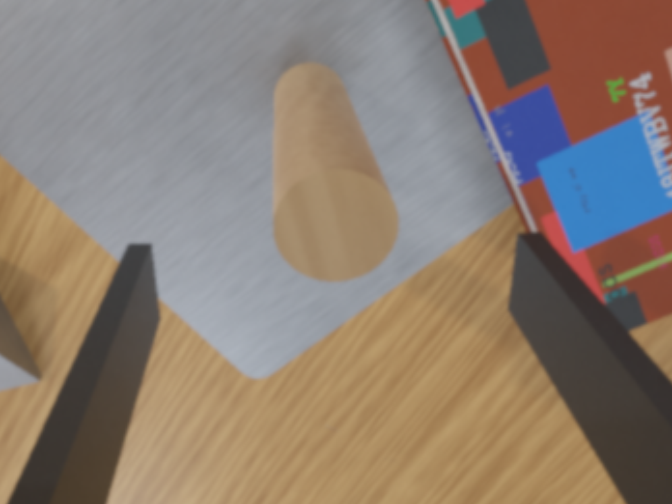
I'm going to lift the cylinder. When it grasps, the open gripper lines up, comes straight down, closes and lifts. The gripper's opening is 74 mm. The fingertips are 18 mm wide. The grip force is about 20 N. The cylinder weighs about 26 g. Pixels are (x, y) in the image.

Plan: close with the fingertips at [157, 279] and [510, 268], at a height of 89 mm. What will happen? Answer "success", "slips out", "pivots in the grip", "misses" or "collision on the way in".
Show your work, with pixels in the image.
Way in: clear.
The fingers overlap it by 5 mm from their tips.
Width at the pads: 24 mm
Once gripped, the pads press on it about 5° from head-on.
Weight: about 26 g
Center of mass: [319, 145], 9 mm horizontally from the middle of where it's gripped
The pads can hold that.
Answer: success
